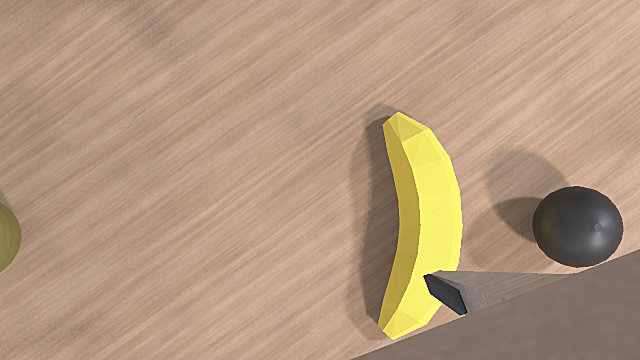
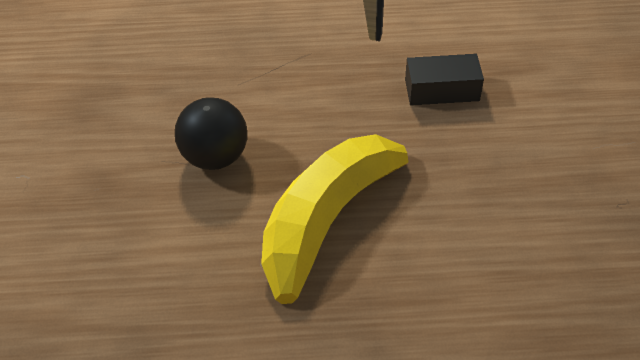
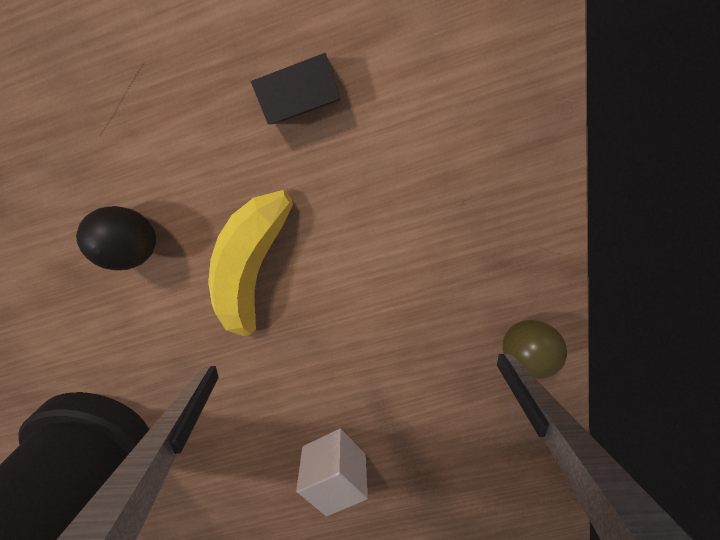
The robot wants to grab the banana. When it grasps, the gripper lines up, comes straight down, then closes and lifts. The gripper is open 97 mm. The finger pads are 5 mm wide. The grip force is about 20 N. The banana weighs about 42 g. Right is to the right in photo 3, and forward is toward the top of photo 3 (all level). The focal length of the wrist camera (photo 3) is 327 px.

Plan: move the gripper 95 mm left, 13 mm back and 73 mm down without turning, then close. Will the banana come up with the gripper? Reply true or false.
false
